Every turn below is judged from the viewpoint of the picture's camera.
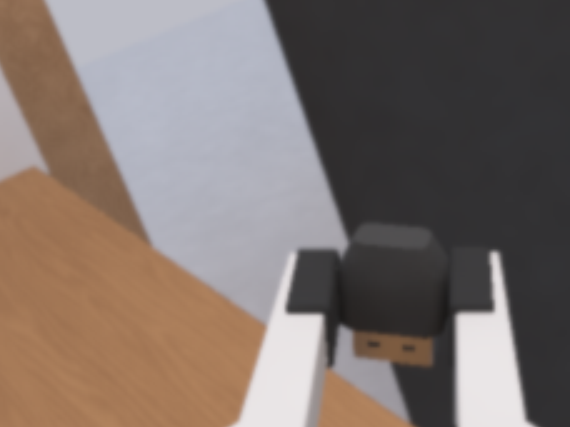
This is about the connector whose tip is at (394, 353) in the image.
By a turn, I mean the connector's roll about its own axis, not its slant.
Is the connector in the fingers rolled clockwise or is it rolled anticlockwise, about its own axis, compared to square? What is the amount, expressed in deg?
10° clockwise
